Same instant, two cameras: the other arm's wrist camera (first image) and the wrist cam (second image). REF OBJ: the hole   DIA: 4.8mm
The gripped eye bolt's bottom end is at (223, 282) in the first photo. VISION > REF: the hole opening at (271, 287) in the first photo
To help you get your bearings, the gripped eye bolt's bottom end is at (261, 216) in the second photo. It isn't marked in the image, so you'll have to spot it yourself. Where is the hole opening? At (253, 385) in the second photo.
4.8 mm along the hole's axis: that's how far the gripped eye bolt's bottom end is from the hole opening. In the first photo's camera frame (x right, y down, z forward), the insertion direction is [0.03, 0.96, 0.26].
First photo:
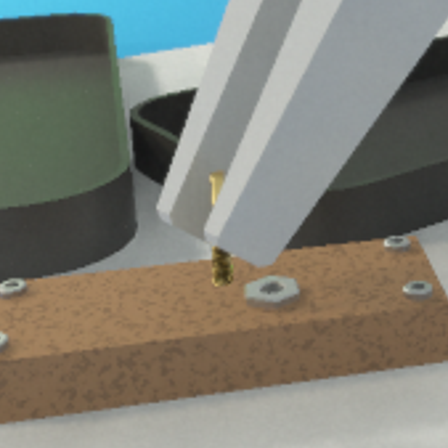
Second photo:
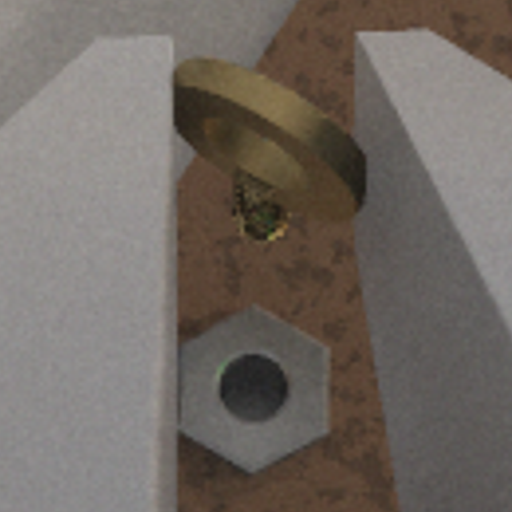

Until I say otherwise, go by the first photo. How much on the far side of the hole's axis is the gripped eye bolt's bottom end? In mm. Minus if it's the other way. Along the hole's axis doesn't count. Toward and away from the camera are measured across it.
-5.3
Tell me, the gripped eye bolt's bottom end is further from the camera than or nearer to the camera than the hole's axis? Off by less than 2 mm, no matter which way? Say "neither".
nearer
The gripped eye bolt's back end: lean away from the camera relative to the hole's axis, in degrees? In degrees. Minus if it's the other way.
1
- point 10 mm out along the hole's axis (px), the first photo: (268, 242)
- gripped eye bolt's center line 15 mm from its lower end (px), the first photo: (219, 210)
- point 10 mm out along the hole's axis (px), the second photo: (255, 344)
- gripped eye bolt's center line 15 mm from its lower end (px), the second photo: (266, 142)
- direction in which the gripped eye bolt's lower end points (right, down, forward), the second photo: [0.01, 0.30, 0.95]
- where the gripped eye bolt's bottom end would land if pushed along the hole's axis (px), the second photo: (260, 239)
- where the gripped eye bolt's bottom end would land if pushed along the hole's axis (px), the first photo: (225, 304)
